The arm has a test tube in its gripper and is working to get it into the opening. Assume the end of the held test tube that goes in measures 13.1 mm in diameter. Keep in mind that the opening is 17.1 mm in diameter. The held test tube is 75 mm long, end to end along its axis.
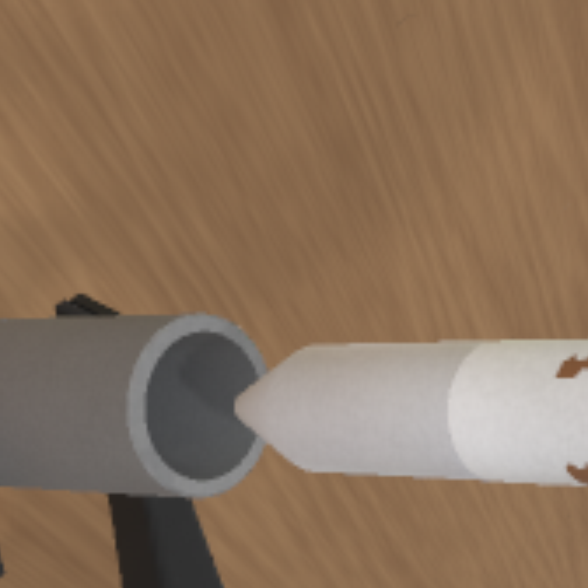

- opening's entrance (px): (205, 405)
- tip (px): (246, 407)
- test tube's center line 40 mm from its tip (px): (521, 411)
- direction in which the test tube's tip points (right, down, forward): [-0.80, 0.01, 0.59]
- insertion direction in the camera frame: [-0.85, 0.00, 0.52]
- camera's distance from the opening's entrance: 19.3 cm
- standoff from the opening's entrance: 12 mm
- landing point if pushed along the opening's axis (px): (167, 405)
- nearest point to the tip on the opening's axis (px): (284, 407)
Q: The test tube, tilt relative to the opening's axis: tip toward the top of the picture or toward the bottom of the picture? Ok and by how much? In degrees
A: 0 degrees
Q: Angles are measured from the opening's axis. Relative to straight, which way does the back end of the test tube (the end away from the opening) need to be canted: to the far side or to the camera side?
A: Far side
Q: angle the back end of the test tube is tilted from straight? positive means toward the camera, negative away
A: +5°
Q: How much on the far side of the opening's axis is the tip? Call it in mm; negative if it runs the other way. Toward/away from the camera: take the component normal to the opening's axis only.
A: -5
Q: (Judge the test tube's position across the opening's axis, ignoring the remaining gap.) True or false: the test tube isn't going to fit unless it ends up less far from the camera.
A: False
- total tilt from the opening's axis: 5 degrees
